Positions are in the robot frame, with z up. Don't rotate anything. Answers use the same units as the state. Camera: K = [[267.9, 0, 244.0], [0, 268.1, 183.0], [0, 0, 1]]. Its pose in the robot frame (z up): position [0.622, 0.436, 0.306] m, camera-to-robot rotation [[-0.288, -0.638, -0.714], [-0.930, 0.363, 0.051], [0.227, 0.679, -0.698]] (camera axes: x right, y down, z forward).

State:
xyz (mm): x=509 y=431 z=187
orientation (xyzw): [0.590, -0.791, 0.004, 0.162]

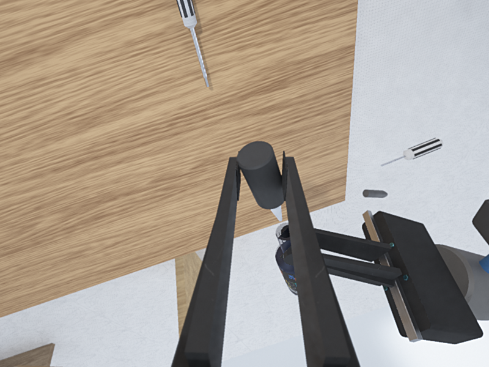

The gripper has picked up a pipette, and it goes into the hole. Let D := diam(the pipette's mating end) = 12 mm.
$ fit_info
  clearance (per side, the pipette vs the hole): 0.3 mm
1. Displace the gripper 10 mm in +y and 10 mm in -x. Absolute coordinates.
x=499 y=441 z=187
